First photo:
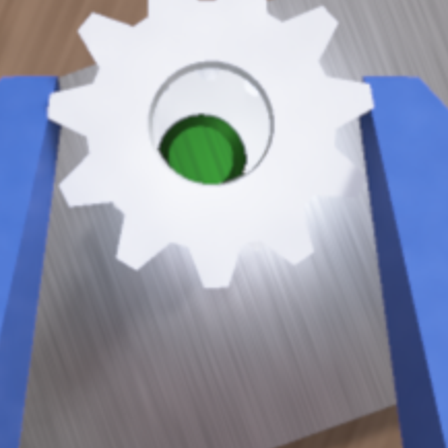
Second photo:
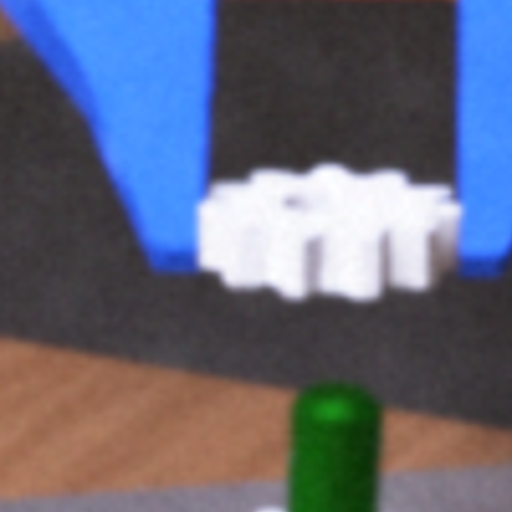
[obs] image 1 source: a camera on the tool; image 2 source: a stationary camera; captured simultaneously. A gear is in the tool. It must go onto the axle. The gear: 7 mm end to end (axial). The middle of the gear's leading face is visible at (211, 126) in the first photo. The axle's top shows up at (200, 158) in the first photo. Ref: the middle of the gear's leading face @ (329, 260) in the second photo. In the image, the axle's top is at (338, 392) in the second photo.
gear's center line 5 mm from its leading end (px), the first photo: (211, 124)
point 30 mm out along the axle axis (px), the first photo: (186, 156)
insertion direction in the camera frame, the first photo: [0.03, 0.05, 1.00]
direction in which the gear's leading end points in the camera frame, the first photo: [0.00, 0.05, 1.00]
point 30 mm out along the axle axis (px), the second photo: (350, 163)
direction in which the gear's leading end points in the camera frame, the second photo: [-0.02, 0.96, 0.27]
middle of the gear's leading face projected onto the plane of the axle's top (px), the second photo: (322, 399)
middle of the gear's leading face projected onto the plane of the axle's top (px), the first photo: (215, 132)
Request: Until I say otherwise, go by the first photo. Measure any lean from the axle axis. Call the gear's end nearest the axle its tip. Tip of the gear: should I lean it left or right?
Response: Right.
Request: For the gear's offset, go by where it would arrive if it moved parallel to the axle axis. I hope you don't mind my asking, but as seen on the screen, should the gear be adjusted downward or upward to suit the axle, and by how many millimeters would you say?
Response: Downward, 3.3 mm
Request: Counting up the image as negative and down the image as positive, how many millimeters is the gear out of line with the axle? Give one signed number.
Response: -3.3 mm
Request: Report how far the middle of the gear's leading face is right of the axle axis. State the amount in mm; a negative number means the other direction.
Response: 1.9
